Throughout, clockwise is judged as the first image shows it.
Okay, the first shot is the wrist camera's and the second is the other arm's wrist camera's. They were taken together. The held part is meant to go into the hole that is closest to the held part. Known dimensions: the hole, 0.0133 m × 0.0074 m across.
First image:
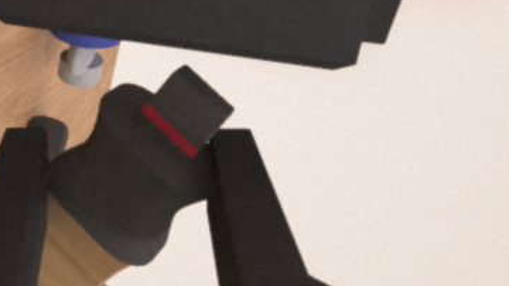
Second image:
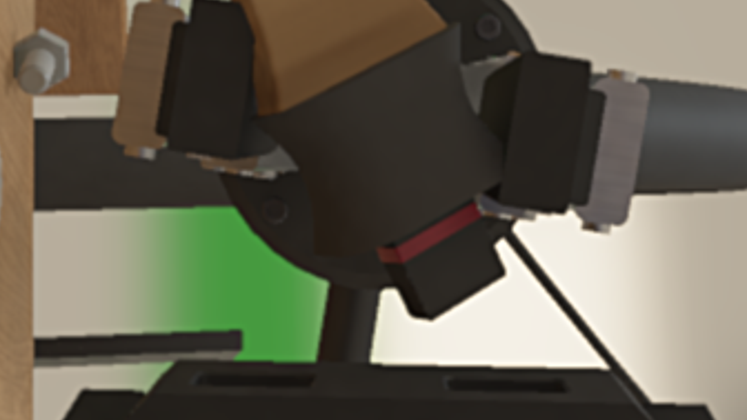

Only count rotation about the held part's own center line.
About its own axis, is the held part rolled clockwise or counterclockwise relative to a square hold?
Clockwise
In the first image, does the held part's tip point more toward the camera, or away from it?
Toward
